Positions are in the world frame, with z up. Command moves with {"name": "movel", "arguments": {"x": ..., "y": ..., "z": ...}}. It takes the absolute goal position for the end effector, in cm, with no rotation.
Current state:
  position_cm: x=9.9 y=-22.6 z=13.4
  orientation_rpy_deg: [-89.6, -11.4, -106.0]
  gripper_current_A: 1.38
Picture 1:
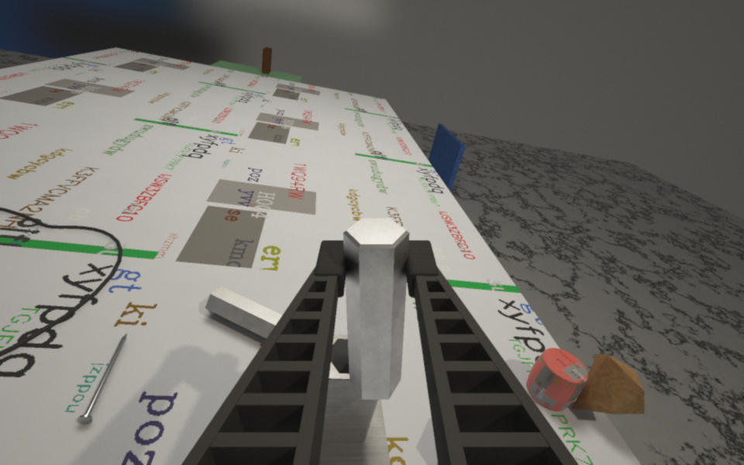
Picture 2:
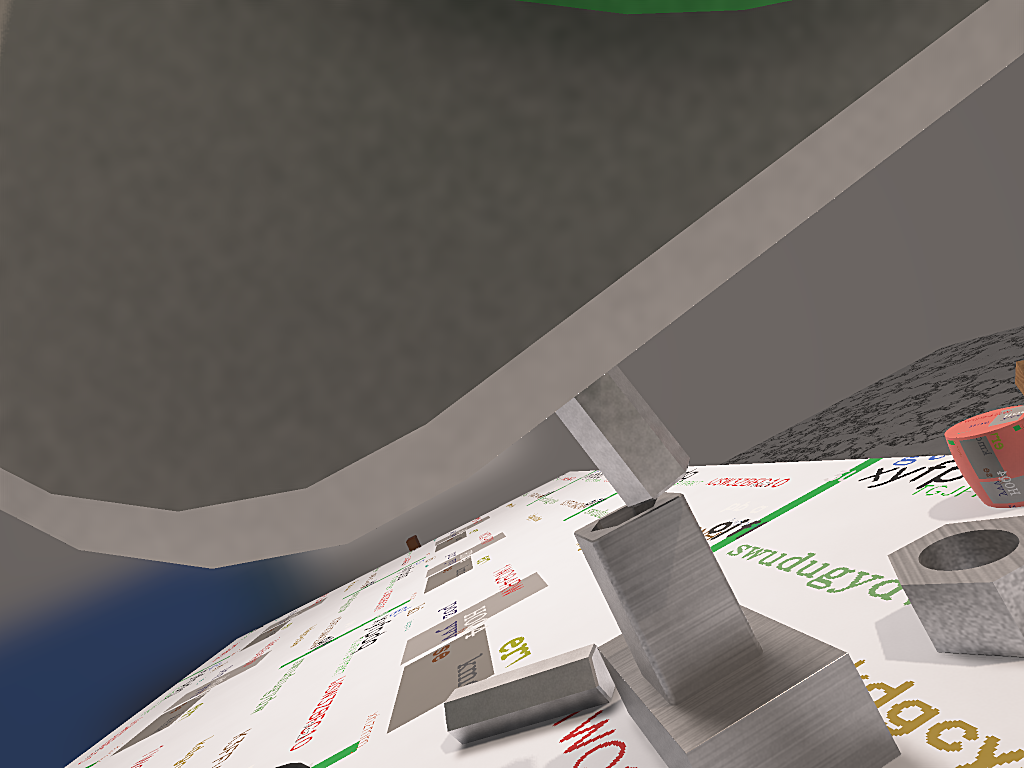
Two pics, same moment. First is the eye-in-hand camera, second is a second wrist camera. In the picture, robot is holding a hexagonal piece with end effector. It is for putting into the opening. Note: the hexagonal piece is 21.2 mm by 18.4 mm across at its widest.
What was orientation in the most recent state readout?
[-89.6, -11.4, -106.0]
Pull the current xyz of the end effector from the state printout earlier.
x=9.9 y=-22.6 z=13.4
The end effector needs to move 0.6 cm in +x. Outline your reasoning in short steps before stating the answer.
Now at x=9.9 y=-22.6 z=13.4
Move by x=0.6 y=0.0 z=0.0
x: 9.9 + 0.6 = 10.5
y: -22.6 + 0.0 = -22.6
z: 13.4 + 0.0 = 13.4
Final answer: {"name": "movel", "arguments": {"x": 10.5, "y": -22.6, "z": 13.4}}
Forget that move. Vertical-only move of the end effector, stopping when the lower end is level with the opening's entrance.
{"name": "movel", "arguments": {"x": 9.9, "y": -22.6, "z": 12.9}}
